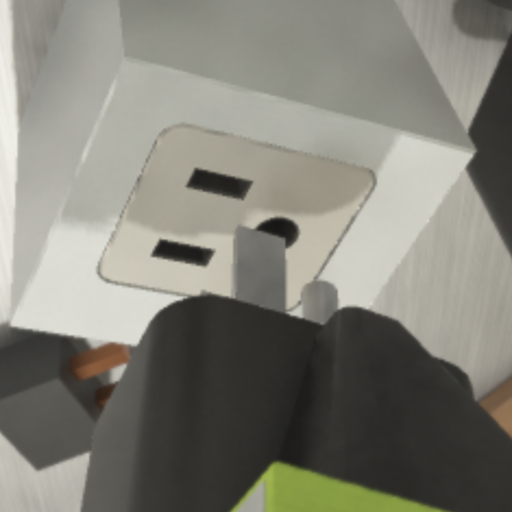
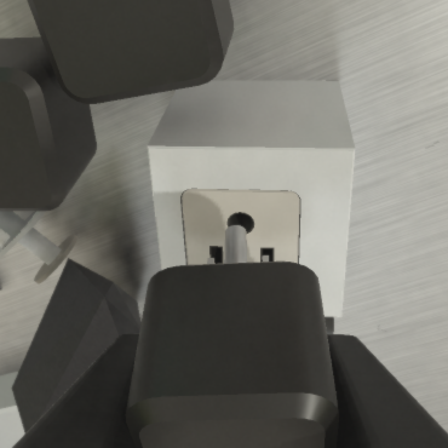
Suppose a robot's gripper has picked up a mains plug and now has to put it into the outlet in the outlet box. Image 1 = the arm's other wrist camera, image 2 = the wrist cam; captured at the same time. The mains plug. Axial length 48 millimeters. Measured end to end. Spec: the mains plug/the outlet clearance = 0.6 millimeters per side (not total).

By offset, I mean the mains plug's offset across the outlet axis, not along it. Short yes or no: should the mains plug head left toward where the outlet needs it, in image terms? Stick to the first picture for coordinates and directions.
Yes

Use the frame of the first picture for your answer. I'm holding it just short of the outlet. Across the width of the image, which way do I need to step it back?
To the left.

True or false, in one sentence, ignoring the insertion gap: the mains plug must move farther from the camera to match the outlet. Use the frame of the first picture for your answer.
False, it must not move farther from the camera.

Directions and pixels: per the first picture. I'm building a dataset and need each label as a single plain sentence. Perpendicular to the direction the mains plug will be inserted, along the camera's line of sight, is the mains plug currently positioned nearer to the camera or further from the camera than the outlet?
It is positioned further from the camera.

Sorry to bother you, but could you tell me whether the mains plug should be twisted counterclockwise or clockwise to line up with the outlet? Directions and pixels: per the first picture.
Clockwise

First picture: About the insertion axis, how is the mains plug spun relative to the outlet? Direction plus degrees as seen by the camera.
CCW 2°

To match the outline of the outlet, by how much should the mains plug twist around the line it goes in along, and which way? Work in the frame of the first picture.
Clockwise, 2°.

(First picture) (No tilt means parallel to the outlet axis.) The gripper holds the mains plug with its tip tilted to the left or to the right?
The tip is tilted to the right.
